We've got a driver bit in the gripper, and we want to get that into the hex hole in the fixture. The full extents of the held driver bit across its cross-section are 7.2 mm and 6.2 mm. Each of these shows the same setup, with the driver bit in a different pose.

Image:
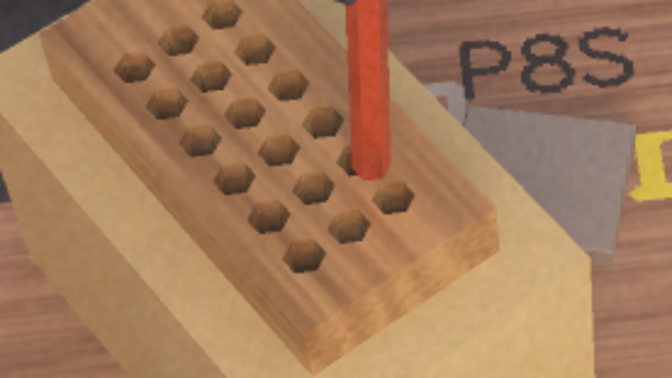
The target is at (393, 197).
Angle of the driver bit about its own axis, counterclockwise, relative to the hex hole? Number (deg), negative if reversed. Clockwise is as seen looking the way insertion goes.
0

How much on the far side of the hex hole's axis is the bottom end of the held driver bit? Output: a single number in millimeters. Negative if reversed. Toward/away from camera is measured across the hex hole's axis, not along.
6.7

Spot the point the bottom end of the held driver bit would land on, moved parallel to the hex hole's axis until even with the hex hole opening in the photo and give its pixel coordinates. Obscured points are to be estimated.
(372, 171)

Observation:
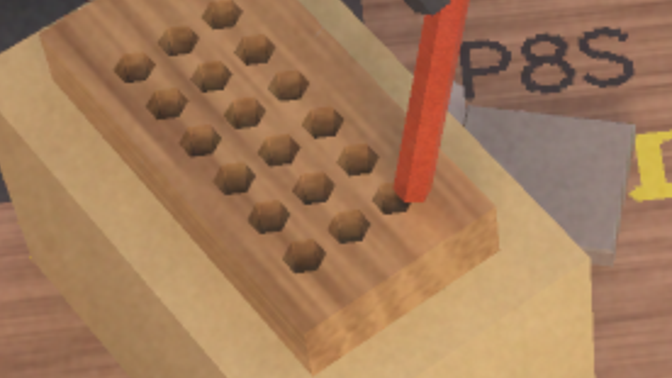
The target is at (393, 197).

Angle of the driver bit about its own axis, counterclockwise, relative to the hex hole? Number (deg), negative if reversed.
0

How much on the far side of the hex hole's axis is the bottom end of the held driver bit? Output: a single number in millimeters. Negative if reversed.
0.6

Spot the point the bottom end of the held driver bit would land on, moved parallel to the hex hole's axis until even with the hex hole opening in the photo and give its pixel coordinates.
(412, 192)

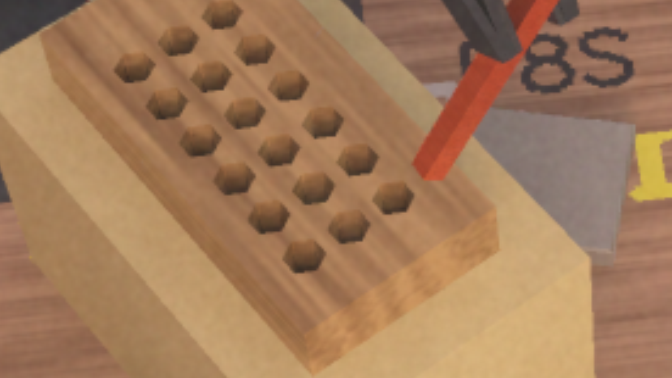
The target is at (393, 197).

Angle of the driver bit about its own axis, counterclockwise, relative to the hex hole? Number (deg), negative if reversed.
0

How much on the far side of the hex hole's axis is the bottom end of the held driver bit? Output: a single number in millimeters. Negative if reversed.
-7.2

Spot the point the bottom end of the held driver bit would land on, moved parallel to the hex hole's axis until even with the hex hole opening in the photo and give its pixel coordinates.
(438, 224)

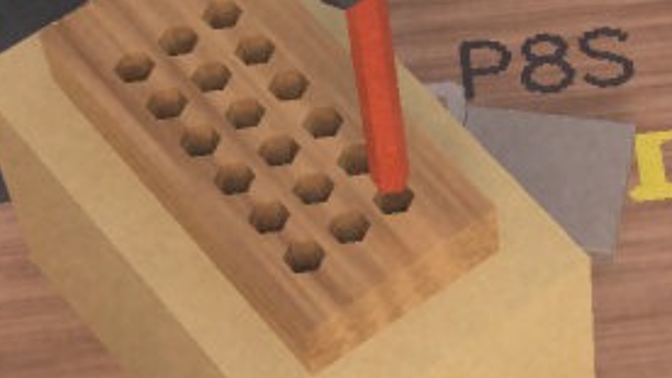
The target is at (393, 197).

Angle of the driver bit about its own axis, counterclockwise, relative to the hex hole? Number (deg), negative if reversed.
0

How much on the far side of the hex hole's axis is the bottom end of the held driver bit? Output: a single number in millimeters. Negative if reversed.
0.0

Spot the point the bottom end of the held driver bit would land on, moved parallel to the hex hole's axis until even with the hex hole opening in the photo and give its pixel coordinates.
(393, 197)

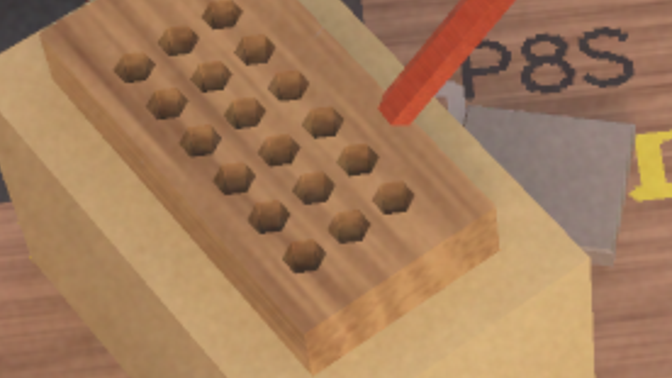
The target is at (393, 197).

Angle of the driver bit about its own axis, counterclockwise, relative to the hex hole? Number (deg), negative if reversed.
6

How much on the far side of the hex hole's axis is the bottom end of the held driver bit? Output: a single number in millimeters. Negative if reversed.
-3.7

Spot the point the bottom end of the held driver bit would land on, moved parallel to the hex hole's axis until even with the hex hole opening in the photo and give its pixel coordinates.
(409, 212)

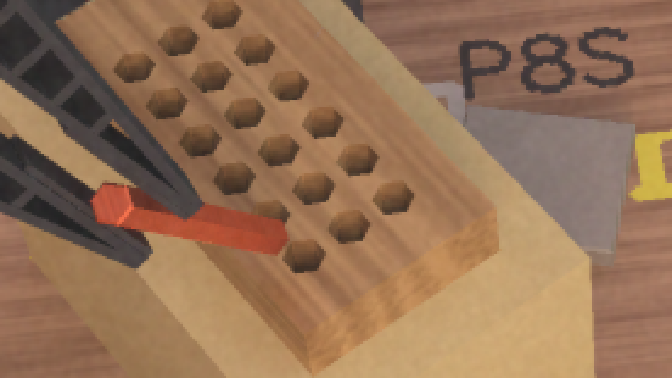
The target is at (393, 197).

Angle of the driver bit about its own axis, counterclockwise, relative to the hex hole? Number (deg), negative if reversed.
-22

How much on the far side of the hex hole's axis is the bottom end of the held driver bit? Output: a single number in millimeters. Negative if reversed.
-9.2

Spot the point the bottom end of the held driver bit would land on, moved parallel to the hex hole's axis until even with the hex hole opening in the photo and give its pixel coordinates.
(276, 261)

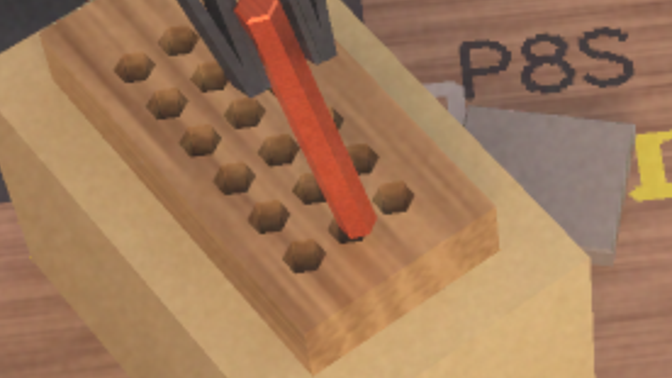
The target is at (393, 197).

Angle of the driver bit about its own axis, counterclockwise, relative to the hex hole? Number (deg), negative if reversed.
1

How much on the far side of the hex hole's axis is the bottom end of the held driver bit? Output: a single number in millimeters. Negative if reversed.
-5.8

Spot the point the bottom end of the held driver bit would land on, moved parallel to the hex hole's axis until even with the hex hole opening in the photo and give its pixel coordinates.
(359, 229)

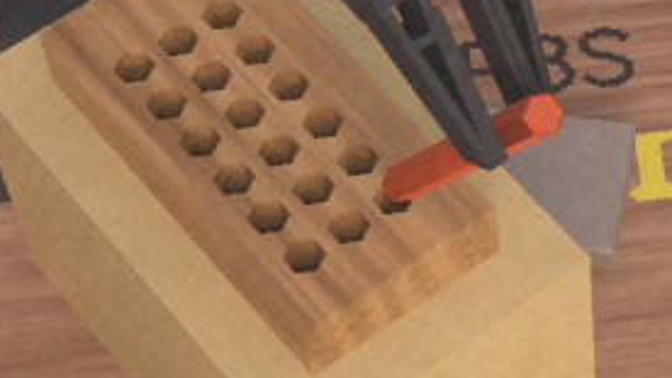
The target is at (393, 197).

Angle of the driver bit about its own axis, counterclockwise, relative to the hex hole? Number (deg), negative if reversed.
4

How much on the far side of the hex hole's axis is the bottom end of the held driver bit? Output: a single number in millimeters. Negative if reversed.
-3.2

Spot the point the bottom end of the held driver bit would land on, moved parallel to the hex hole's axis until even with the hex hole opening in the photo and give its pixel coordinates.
(402, 211)
